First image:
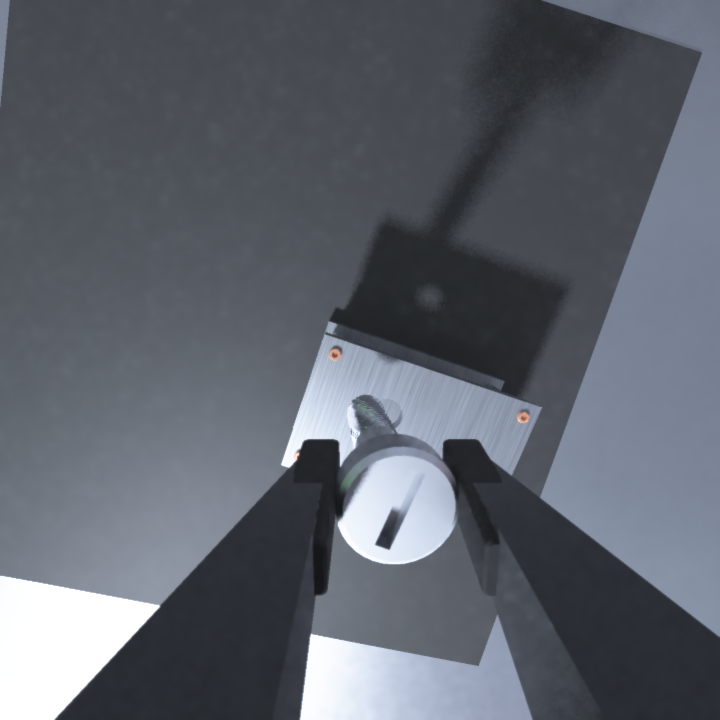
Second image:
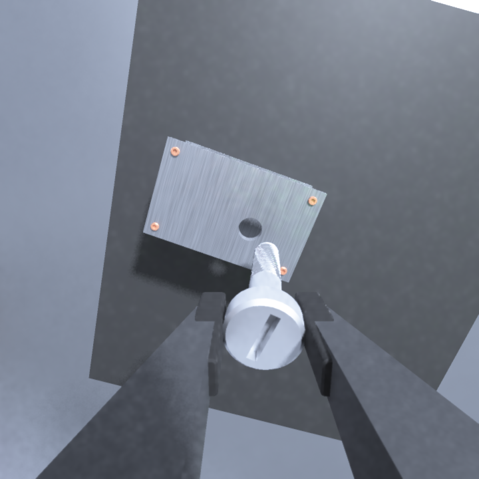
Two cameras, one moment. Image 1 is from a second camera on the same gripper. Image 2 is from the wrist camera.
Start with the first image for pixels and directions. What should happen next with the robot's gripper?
Tilt the grasped object's back end 3° left, pivoting on its tip. Move the grasped object 6 mm right and 9 mm farther from the camera. Then push it straight in.
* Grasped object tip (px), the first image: [365, 411]
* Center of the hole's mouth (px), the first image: [385, 415]
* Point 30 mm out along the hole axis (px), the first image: [394, 448]
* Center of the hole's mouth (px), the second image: [250, 229]
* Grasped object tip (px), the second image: [266, 253]
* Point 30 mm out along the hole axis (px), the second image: [249, 246]
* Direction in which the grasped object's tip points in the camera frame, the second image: [0.10, -0.31, 0.94]
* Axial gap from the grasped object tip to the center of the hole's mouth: 18 mm
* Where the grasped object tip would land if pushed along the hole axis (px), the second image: [265, 242]
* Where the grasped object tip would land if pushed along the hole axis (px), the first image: [363, 396]

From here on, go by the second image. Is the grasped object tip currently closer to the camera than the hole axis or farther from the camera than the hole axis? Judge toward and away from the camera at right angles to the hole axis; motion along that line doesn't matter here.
Farther
